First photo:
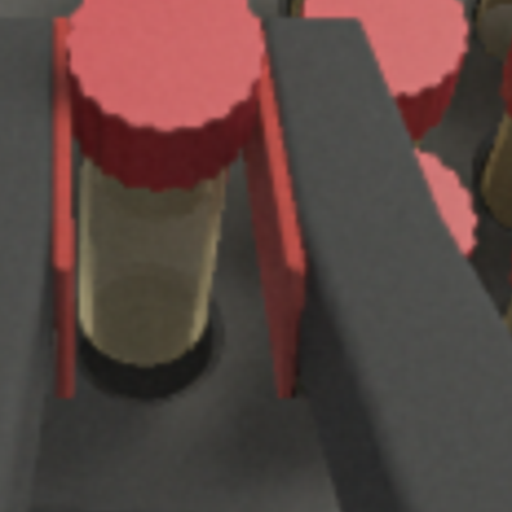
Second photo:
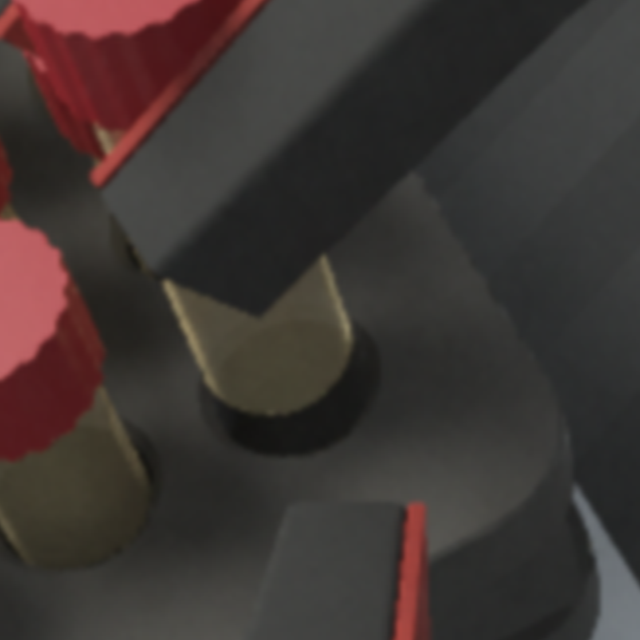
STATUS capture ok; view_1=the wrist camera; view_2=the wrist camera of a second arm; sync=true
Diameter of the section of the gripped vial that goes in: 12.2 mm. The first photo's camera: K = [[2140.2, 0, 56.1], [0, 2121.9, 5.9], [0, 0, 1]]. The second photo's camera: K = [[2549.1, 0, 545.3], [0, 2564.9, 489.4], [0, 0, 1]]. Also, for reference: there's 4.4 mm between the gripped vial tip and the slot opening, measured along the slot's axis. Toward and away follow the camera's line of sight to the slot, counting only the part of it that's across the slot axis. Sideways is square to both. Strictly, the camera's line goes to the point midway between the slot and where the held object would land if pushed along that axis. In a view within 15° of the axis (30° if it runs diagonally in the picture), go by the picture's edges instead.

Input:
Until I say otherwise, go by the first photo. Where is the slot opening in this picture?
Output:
[145, 331]
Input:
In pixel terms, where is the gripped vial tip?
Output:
[142, 310]
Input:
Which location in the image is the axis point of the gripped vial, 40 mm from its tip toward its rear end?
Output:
[161, 96]
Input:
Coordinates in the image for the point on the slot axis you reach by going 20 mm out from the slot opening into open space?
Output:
[153, 237]
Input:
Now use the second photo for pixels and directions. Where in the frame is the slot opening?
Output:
[289, 381]
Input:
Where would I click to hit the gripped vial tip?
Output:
[279, 356]
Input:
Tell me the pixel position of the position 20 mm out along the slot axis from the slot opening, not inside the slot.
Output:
[233, 236]
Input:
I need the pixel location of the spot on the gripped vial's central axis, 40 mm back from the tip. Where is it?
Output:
[149, 24]
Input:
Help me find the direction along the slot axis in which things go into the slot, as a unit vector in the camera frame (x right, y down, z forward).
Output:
[0.13, 0.50, 0.85]
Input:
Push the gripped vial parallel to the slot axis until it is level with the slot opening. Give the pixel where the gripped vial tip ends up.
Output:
[290, 386]
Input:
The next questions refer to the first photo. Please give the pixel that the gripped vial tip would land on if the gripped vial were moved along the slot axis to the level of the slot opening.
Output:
[140, 330]
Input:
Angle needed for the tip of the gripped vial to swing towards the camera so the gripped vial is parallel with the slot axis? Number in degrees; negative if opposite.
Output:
0
